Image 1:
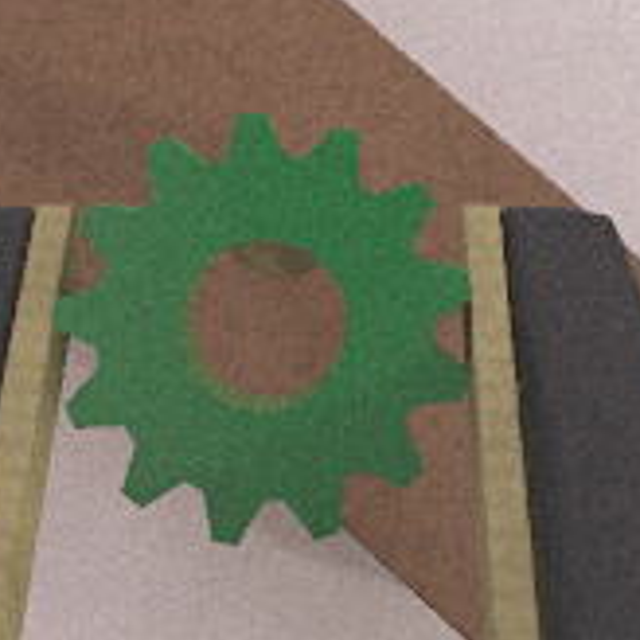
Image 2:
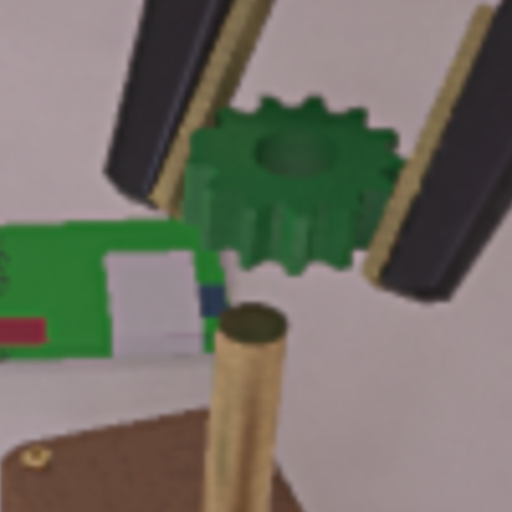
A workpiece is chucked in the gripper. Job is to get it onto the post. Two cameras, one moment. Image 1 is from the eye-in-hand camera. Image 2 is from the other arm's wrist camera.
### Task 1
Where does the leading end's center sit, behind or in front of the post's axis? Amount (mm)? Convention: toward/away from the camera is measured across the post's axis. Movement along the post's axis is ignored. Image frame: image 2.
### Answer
5.5 mm behind
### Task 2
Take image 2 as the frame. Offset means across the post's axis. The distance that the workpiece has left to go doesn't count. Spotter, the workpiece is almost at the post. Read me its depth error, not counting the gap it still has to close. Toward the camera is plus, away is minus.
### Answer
-5.5 mm
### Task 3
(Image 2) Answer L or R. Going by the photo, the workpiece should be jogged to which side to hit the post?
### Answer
L
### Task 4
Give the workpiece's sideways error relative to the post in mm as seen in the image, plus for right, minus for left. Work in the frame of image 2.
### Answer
+2.9 mm
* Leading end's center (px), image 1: (269, 315)
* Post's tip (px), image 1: (280, 217)
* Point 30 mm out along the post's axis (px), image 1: (262, 219)
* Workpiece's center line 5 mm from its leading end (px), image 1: (266, 321)
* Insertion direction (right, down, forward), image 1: [0.00, 0.19, 0.98]
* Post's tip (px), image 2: (253, 324)
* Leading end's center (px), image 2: (289, 213)
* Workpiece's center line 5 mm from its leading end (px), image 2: (293, 176)
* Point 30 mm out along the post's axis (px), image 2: (275, 100)
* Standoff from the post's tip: 12.0 mm
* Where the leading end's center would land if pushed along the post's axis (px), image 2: (280, 298)
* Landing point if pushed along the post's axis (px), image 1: (276, 305)
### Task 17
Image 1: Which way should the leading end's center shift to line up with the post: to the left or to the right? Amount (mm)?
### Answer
0.3 mm right
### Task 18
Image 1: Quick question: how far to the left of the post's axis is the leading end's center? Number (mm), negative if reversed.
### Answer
0.3
